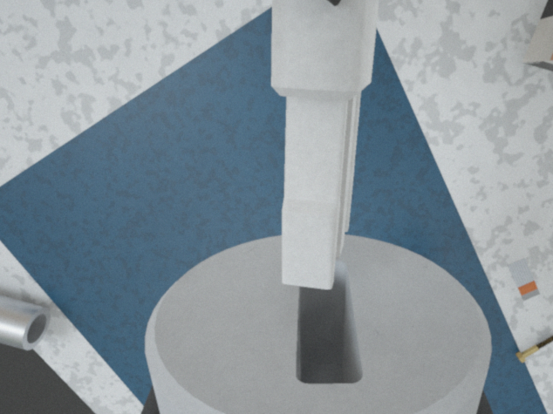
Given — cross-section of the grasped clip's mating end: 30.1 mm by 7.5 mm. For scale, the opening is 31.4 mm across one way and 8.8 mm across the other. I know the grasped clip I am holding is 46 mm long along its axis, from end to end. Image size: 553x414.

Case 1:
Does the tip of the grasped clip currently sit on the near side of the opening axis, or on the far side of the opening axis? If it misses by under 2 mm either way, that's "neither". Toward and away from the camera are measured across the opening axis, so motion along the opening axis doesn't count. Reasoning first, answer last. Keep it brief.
Leading end at x=320, y=250, opening at x=325, y=310
Gap along the axis ≈ 4.8 mm
Pushed straight in, it lands at x=320, y=274
Its miss has a component of 35.6 px to the far side
Scale that way ≈ 3.27 px/mm
Offset = 35.6 / 3.27 = 10.9 mm
Answer: far side
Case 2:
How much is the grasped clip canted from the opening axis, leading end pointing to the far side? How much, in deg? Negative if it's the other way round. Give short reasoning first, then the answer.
Leading end at x=320, y=250
30 mm back along its center line: x=332, y=63
If it were straight, that would be at x=322, y=64
The difference has a component of 1.6 px to the far side
At about 0.66 px/mm, that's 1.6 / 0.66 = 2.4 mm
Its rear end leans asin(2.4 / 30) = 5° that way, so its leading end points to the near side
Answer: -5
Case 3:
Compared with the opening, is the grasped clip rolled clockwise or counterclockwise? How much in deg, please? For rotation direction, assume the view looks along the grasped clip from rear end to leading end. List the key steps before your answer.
Across its leading end, its midline runs from x=299, y=248 to x=341, y=253
Matched to the opening, that would run from x=298, y=250 to x=341, y=251
So it's rolled about 10° clockwise
Answer: clockwise, 10°
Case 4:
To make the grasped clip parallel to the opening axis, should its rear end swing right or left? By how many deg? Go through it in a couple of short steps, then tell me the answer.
Leading end at x=320, y=250
30 mm back along its center line: x=332, y=63
If it were straight, that would be at x=322, y=64
The difference has a component of 10.2 px right
At about 6.95 px/mm, that's 10.2 / 6.95 = 1.5 mm
Its rear end leans asin(1.5 / 30) = 3° that way, so its leading end points left
Answer: left, 3°
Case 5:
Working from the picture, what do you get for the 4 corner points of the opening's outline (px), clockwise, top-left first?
x=300, y=261, x=346, y=261, x=364, y=383, x=294, y=383
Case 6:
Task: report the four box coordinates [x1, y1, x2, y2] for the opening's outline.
[294, 261, 364, 383]
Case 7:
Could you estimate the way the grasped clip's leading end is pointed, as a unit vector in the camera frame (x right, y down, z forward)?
[-0.05, 0.91, 0.42]
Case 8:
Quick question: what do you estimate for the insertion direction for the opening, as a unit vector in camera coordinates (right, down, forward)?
[0.00, 0.87, 0.49]
